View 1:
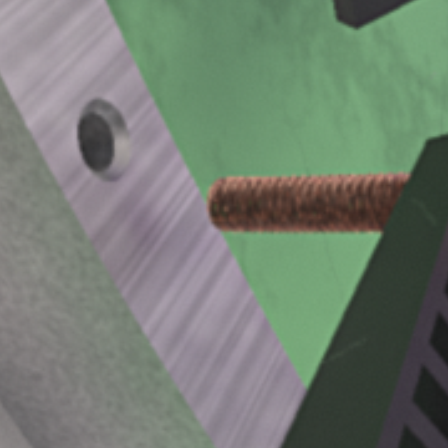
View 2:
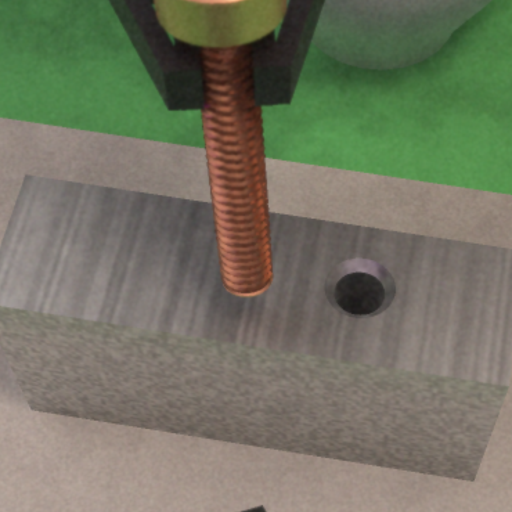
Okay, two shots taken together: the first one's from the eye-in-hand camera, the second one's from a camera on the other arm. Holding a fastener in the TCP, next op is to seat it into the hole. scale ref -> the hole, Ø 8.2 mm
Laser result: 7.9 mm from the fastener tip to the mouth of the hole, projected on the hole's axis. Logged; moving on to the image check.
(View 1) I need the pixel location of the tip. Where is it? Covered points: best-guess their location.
[222, 204]
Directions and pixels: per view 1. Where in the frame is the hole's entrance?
[104, 140]
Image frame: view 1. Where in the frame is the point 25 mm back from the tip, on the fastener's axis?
[372, 203]
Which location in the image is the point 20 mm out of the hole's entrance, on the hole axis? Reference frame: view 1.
[224, 116]
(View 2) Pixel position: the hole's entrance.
[360, 287]
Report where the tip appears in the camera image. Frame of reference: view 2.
[247, 279]
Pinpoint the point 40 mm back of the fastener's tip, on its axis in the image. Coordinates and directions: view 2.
[225, 51]
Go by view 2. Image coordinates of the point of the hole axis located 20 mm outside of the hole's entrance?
[367, 209]
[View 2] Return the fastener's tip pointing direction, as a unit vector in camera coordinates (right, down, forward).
[0.00, 0.55, 0.84]
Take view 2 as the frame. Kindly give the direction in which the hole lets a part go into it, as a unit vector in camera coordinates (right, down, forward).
[-0.03, 0.42, 0.91]
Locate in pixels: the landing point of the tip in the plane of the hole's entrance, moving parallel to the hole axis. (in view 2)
[249, 307]
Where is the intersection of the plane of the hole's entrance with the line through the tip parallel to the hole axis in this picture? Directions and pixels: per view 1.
[177, 211]
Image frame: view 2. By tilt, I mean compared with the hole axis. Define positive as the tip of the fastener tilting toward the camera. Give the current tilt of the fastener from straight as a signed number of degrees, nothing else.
9
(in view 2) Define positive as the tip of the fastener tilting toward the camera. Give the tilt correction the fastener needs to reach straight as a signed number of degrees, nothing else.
-9
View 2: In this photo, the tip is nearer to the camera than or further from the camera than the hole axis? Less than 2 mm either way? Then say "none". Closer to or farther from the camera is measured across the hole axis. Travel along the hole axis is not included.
Nearer
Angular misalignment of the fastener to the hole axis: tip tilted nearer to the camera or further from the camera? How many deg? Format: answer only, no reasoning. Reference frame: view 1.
Further, 6°
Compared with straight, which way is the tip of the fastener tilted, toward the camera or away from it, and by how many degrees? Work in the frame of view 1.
Away from the camera, 6°
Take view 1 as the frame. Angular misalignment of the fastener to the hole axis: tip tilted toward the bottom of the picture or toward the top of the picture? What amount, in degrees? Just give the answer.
Up, 7°
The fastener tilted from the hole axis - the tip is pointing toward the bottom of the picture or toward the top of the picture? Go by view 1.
Up
